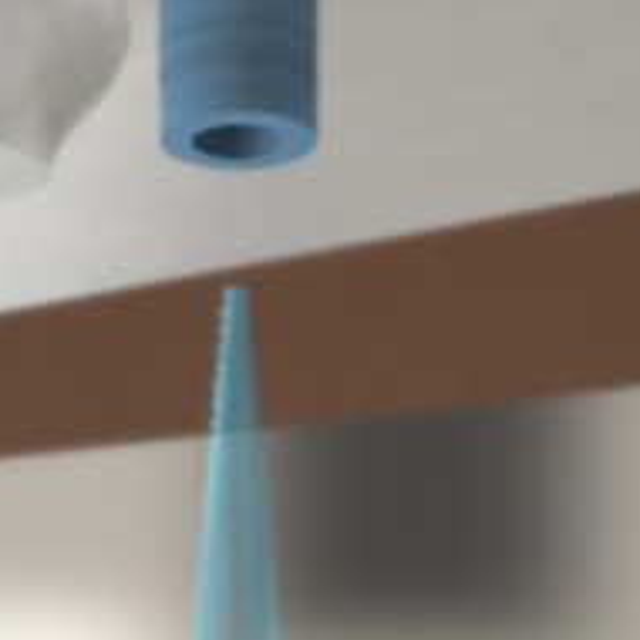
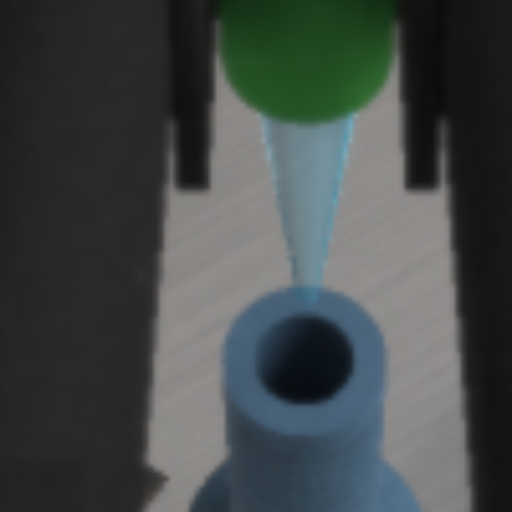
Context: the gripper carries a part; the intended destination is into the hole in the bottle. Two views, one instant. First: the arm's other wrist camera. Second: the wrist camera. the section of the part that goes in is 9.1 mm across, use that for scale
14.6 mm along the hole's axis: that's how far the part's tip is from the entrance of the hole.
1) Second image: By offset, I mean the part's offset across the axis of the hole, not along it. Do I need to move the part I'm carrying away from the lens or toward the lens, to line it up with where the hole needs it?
I need to move it away from the lens.
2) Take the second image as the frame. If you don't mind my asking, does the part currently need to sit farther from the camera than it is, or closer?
farther
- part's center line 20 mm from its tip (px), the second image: (307, 179)
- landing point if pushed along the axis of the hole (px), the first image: (235, 138)
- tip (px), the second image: (307, 295)
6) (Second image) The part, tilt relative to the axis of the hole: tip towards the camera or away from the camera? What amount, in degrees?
0°
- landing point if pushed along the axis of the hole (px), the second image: (307, 369)
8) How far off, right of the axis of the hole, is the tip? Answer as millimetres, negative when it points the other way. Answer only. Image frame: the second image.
+0.3
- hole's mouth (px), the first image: (238, 142)
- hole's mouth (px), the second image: (304, 359)
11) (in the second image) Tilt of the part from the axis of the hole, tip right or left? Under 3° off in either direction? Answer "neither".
neither
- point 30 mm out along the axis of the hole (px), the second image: (304, 197)
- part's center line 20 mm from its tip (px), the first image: (235, 492)
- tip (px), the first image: (235, 289)
